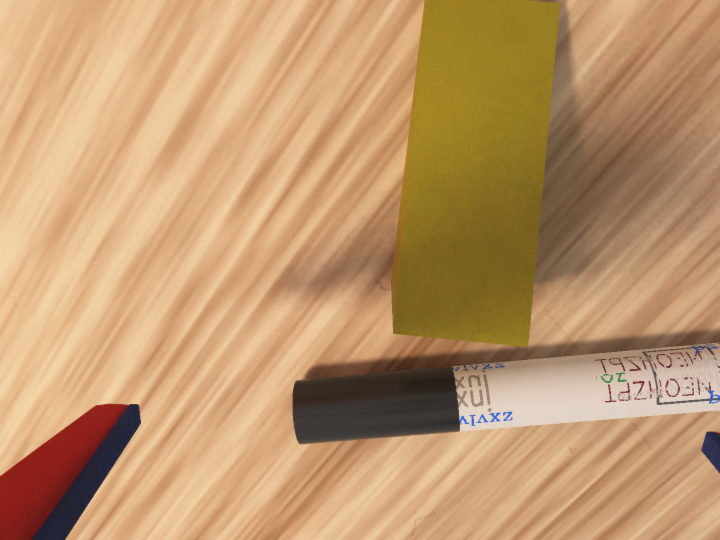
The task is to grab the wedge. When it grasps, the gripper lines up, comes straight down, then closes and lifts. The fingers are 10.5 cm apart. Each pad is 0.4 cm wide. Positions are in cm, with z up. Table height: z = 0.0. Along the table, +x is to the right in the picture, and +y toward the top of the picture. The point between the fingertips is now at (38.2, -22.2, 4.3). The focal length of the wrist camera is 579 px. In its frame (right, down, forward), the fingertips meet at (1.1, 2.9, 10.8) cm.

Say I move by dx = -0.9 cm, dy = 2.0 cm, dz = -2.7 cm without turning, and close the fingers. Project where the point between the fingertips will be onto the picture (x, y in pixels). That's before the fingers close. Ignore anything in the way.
(371, 275)

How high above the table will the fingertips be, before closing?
1.6 cm

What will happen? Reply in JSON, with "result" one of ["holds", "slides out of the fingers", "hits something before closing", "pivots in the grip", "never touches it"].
{"result": "holds"}

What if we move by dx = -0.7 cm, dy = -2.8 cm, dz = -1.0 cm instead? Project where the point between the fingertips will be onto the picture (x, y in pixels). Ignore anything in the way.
(377, 503)

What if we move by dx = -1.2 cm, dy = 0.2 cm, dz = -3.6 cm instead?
(362, 329)

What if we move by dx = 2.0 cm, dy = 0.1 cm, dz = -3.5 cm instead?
(493, 337)
